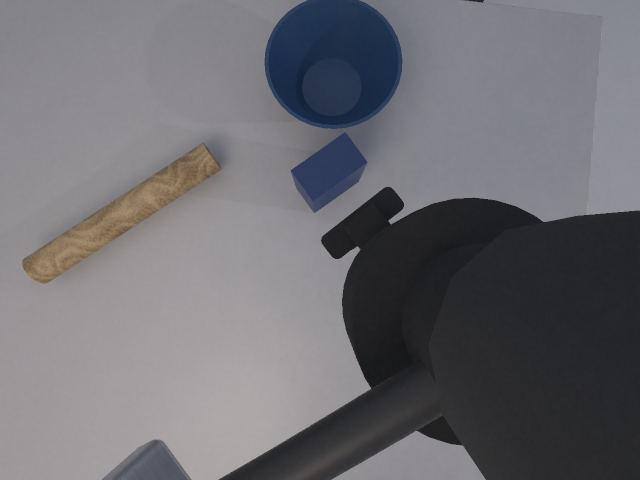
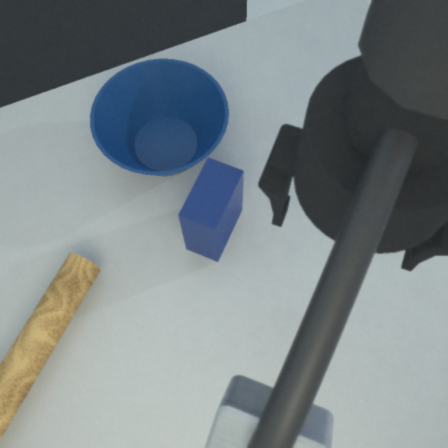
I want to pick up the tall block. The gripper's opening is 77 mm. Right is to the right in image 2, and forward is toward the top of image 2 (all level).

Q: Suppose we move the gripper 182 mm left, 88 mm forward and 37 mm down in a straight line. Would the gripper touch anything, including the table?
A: No.
